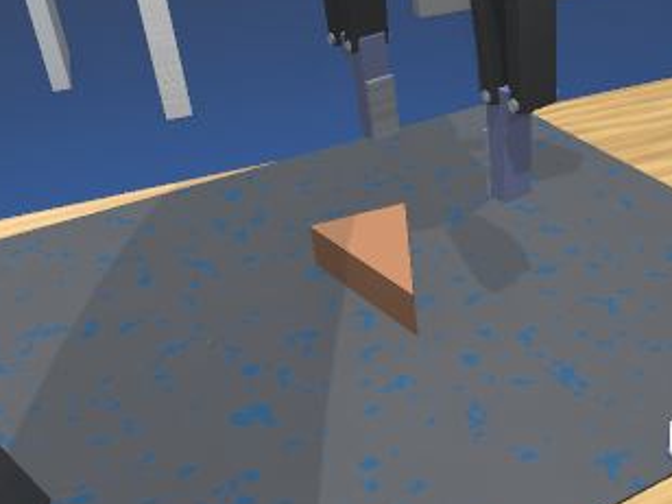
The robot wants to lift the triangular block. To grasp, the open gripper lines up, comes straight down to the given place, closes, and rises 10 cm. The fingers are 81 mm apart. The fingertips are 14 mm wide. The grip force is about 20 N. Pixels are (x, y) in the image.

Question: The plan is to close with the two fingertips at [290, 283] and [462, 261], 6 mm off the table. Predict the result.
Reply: It's held firmly, and lifts cleanly.
